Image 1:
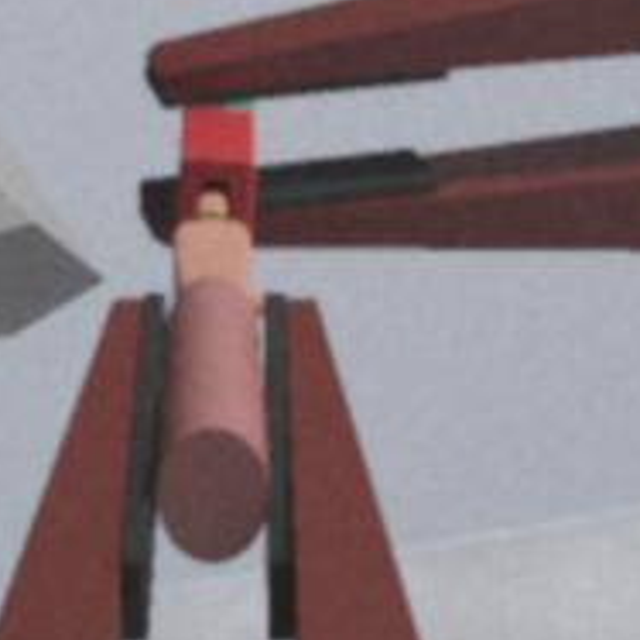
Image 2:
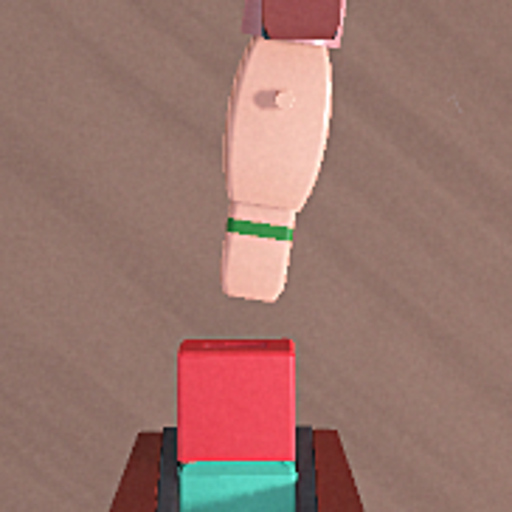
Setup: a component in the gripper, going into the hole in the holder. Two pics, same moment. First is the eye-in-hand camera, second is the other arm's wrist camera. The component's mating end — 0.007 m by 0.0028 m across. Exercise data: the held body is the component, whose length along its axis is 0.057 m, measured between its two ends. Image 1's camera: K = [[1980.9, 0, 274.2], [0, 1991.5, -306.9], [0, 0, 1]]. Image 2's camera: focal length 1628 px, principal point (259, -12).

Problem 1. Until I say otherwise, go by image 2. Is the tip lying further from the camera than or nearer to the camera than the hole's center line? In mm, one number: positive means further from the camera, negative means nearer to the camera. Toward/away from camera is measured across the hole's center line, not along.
0.3
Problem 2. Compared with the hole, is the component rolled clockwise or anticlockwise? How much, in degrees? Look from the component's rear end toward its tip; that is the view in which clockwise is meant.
3° anticlockwise
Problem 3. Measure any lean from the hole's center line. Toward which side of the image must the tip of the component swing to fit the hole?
Right
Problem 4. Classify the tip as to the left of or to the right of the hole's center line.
Right
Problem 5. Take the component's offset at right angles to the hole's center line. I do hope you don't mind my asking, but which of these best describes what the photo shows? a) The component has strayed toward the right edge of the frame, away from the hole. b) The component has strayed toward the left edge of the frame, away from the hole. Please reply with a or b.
a
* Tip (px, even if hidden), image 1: (211, 222)
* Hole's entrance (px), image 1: (214, 209)
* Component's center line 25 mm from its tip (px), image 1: (212, 322)
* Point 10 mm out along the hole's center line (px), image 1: (212, 260)
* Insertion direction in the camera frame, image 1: [-0.01, -0.26, 0.97]
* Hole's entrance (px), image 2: (236, 345)
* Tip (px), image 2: (249, 296)
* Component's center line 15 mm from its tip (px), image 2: (271, 155)
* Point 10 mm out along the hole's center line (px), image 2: (235, 249)
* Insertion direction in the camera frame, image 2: [0.01, 1.00, -0.03]
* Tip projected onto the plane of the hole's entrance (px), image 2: (249, 344)
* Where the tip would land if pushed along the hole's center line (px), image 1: (212, 197)
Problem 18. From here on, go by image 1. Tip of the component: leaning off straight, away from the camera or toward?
Away
